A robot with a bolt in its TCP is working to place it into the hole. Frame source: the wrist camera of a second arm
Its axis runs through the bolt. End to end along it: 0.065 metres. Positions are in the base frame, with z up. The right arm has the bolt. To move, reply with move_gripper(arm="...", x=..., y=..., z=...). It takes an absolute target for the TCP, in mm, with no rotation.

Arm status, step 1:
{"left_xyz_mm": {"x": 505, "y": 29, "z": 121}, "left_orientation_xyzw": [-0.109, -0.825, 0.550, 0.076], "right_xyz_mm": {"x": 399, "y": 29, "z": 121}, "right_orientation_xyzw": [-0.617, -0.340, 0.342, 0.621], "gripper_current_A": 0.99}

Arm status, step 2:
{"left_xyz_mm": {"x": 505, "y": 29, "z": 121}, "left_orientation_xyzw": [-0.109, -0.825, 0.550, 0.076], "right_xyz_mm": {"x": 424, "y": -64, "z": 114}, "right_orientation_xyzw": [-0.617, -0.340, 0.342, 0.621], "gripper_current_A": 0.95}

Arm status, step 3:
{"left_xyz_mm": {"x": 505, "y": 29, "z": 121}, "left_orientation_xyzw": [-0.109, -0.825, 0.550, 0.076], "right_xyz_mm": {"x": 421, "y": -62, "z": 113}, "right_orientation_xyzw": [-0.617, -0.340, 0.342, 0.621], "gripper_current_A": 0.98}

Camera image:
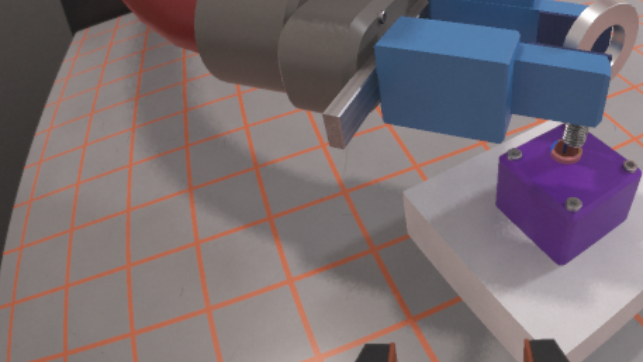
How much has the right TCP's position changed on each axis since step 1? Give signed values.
{"x": 22, "y": -91, "z": -8}

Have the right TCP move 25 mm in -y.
move_gripper(arm="right", x=421, y=-87, z=113)

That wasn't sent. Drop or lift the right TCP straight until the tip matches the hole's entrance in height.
move_gripper(arm="right", x=421, y=-62, z=108)
